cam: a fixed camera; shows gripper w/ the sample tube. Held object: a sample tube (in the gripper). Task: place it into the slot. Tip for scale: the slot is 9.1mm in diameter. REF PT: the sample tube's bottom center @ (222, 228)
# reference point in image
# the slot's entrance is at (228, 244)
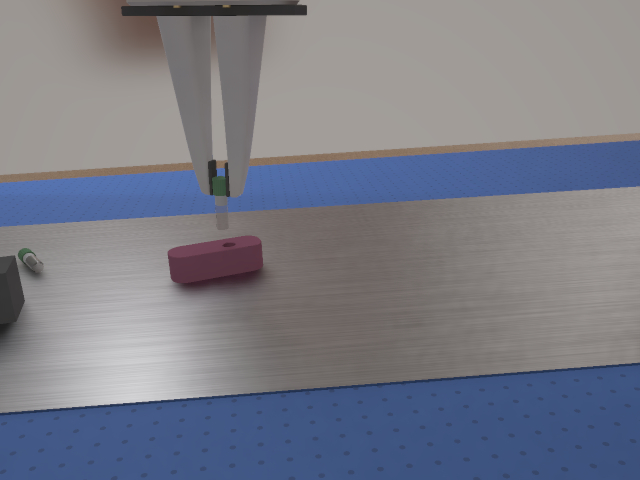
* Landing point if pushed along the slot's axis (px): (224, 242)

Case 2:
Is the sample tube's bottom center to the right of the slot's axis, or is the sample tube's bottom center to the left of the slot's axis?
Left

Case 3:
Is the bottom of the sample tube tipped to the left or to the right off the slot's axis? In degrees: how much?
Left, 2 degrees
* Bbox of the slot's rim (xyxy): [222, 242, 235, 246]

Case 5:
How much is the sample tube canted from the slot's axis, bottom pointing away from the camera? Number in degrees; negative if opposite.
1
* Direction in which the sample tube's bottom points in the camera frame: [0.00, 0.94, 0.34]
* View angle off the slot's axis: 71 degrees
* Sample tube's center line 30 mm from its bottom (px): (220, 186)
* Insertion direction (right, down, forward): [0.04, 0.94, 0.33]

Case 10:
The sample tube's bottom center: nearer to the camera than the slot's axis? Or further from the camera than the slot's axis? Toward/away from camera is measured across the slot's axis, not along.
Further
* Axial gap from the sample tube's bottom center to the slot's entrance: 10.7 mm
